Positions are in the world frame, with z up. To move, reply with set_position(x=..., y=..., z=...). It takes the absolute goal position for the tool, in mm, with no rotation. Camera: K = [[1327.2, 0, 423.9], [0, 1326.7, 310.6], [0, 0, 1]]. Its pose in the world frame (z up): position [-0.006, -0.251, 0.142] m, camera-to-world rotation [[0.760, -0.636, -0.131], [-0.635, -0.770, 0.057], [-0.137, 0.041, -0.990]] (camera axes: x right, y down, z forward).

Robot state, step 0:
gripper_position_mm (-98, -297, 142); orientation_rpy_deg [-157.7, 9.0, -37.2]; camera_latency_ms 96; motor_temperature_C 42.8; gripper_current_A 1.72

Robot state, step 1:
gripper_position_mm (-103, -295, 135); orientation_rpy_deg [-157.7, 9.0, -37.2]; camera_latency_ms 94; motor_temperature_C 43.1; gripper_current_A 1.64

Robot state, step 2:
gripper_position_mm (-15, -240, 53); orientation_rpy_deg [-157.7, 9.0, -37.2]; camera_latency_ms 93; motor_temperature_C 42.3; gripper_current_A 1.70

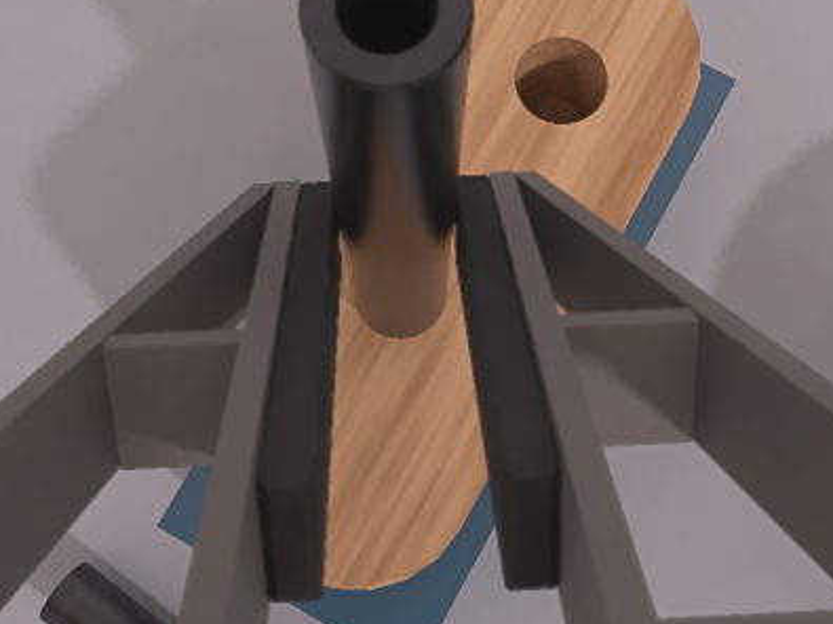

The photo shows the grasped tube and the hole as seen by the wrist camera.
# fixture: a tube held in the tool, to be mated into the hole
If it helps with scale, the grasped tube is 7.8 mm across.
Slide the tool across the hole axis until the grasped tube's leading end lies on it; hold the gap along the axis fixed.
set_position(x=8, y=-234, z=46)

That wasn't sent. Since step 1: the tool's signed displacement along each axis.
(88, 55, -82)
